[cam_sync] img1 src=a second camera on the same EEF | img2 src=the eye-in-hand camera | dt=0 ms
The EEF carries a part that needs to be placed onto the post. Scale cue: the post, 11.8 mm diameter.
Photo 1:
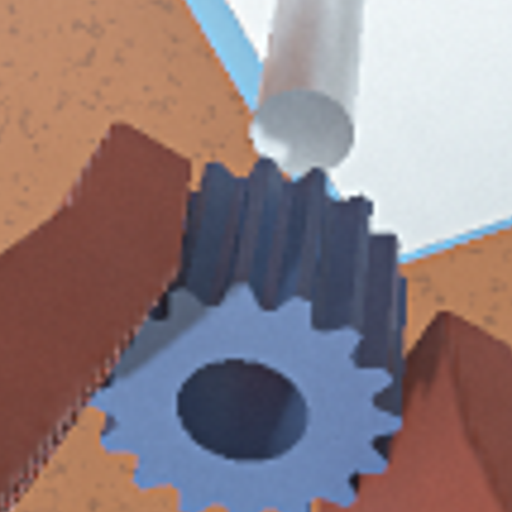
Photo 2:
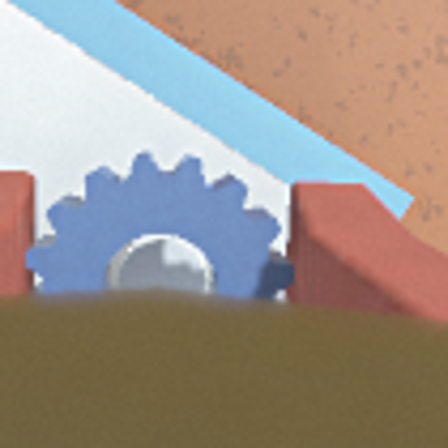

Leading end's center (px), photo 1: (267, 273)
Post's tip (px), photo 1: (302, 133)
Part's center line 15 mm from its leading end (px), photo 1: (248, 375)
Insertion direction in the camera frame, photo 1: [0.10, -0.43, 0.90]
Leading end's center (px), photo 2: (159, 272)
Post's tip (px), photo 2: (162, 283)
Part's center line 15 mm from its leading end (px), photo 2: (159, 287)
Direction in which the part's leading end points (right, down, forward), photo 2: [-0.01, -0.03, 1.00]
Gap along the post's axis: 21.1 mm
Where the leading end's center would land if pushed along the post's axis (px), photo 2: (163, 255)
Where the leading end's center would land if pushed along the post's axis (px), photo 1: (284, 155)
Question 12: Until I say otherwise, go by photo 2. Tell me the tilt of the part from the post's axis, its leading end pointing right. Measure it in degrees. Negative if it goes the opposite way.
-1
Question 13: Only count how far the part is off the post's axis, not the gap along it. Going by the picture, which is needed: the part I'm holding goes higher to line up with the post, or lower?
lower
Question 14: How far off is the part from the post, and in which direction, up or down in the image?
3.7 mm up
